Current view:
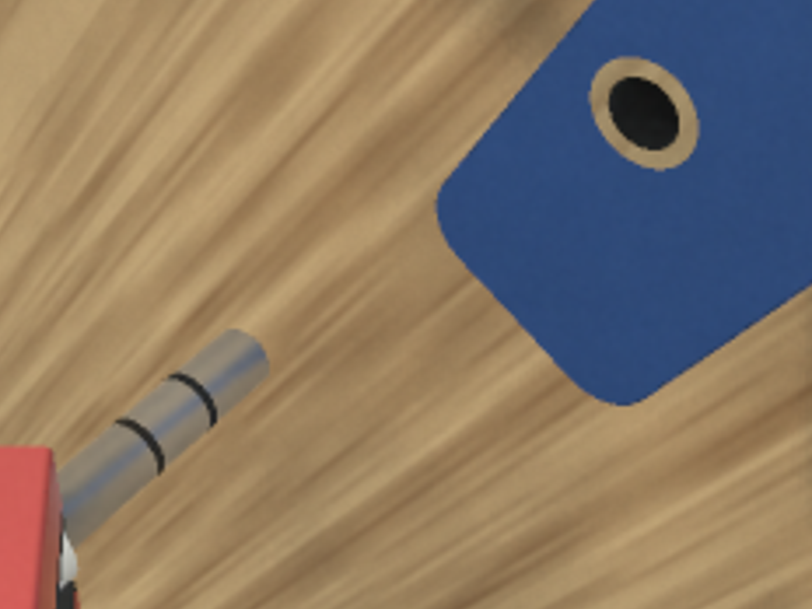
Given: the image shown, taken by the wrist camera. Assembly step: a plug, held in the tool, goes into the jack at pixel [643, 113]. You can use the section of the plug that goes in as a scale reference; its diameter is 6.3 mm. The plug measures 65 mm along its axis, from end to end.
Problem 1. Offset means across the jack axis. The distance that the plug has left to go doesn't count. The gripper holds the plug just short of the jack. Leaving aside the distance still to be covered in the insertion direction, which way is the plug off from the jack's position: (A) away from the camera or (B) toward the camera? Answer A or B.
A
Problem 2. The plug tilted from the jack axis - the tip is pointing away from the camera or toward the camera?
away
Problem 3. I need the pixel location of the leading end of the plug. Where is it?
(250, 350)
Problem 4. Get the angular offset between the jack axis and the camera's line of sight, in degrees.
39.2°
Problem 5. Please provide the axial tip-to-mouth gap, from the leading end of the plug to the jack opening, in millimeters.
25.0 mm
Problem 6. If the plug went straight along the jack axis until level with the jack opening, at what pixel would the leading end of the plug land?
(403, 226)
